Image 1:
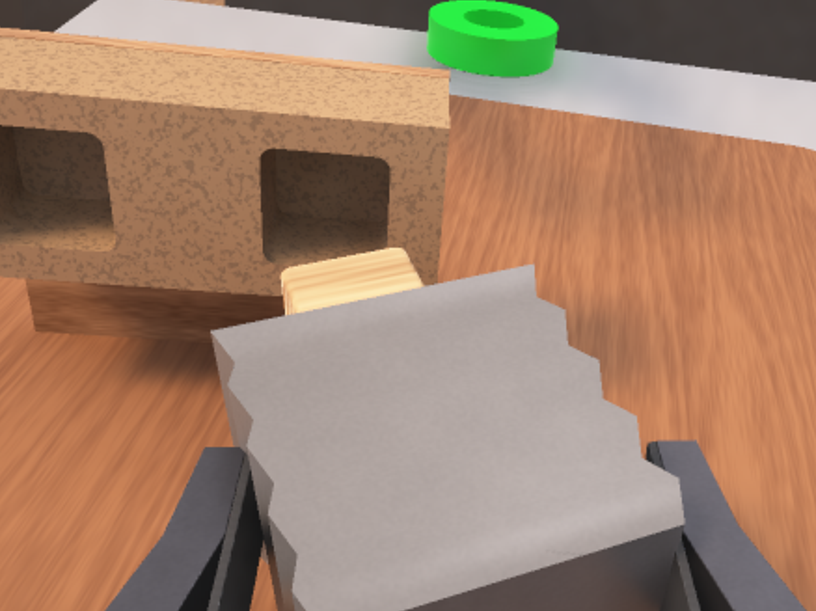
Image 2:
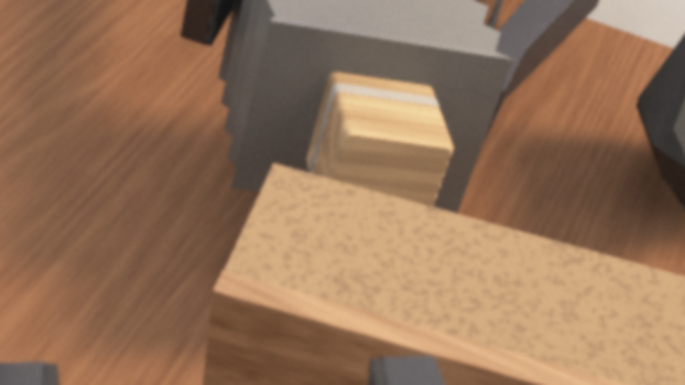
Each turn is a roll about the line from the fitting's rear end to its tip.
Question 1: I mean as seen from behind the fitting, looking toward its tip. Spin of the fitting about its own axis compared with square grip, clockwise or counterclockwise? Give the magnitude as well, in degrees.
Clockwise, 1.6 degrees

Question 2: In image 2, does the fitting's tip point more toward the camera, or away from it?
Toward
